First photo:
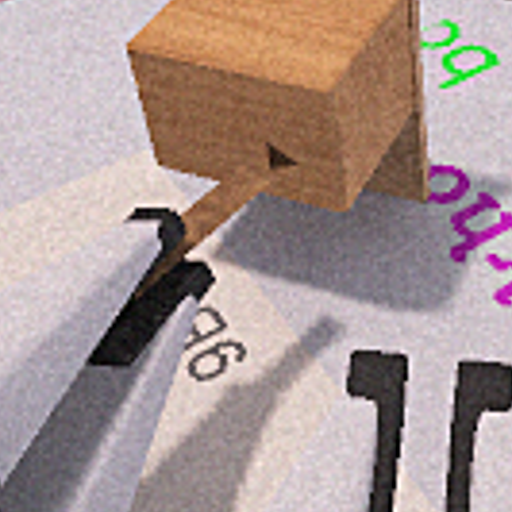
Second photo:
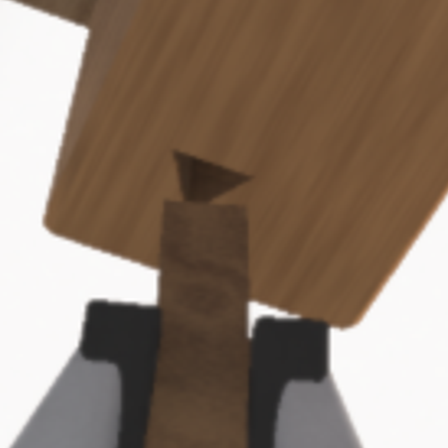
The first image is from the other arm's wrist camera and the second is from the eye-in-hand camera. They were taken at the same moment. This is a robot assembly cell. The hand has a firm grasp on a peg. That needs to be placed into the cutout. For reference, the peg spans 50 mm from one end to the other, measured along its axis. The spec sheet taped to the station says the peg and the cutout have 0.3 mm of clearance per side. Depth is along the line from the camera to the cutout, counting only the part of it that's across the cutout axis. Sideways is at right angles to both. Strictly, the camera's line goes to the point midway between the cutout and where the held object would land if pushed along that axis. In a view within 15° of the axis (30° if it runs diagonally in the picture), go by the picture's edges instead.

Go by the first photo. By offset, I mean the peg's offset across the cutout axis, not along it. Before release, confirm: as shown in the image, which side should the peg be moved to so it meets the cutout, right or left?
Right
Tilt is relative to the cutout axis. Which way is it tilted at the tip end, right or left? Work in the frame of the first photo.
right
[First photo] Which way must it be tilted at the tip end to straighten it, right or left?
left
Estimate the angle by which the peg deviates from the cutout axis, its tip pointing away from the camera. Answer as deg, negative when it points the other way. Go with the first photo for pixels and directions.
-9
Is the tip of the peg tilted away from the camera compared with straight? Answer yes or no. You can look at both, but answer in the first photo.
no
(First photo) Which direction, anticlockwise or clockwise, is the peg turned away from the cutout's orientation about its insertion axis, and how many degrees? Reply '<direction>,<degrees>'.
anticlockwise,18
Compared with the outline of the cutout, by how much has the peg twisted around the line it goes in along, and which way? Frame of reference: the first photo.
Anticlockwise, 18°.
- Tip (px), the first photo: [256, 179]
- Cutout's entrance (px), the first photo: [278, 159]
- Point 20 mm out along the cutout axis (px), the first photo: [242, 207]
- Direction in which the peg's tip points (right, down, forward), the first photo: [0.57, -0.55, 0.61]
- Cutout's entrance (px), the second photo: [203, 180]
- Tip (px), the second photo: [203, 223]
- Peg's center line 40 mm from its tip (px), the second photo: [198, 427]
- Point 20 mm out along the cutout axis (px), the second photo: [189, 296]
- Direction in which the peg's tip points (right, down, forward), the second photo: [-0.02, -0.34, 0.94]
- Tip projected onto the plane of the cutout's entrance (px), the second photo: [209, 171]
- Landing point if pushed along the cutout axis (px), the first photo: [273, 157]
